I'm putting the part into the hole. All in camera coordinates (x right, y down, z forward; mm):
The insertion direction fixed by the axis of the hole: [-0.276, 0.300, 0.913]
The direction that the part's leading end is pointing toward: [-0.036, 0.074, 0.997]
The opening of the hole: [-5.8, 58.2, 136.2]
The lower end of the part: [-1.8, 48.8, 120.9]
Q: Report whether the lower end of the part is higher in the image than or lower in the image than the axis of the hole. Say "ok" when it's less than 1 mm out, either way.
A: Higher
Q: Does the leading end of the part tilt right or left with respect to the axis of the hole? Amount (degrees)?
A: Right, 13°
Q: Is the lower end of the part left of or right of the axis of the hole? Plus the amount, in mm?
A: Left, 1.0 mm
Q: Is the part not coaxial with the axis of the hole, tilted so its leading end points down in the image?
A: No
